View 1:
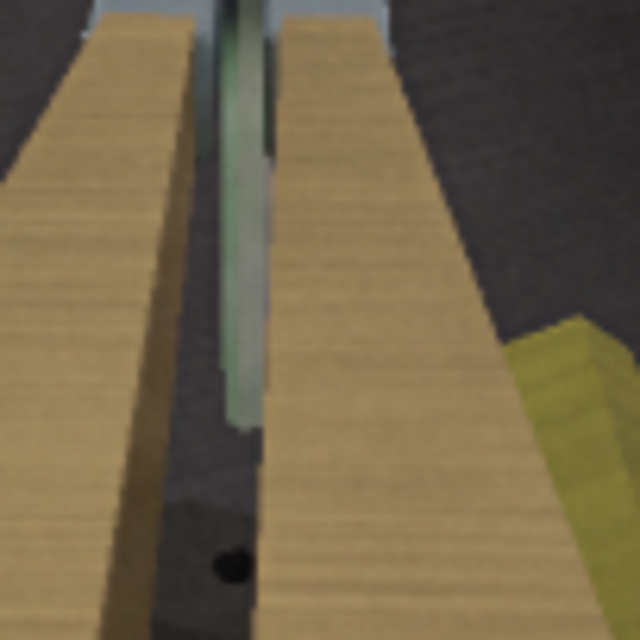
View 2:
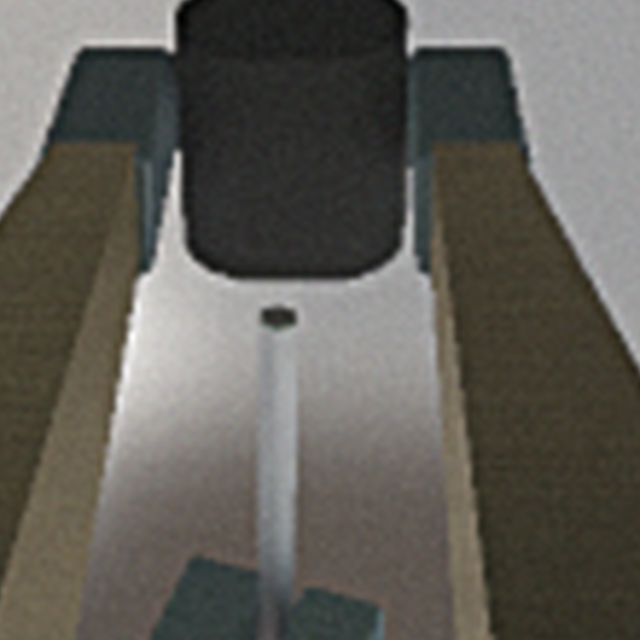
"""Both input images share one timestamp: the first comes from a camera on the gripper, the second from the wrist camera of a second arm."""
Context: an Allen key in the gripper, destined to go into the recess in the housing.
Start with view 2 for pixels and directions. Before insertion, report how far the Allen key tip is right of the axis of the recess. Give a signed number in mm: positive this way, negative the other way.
0
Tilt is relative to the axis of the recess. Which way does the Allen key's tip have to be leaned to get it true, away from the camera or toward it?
Toward
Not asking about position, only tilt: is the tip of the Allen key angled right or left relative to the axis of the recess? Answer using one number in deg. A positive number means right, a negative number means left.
1.0
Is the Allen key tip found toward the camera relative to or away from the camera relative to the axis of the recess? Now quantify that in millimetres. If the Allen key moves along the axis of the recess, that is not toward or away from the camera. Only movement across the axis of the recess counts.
Away, 3 mm
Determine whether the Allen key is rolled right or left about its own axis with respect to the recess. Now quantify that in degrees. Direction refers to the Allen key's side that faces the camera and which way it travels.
Hard to tell from this view: somewhere between 19.0 degrees left and 20.0 degrees right. A closer look or another angle would help.
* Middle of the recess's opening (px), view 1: [236, 564]
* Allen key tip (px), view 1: [247, 416]
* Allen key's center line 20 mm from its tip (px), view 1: [247, 199]
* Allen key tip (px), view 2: [278, 315]
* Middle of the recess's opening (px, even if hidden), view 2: [273, 241]
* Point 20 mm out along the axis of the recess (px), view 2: [277, 415]
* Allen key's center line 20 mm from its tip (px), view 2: [277, 484]
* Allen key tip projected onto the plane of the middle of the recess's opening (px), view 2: [276, 217]
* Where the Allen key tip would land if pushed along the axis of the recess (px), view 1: [248, 536]
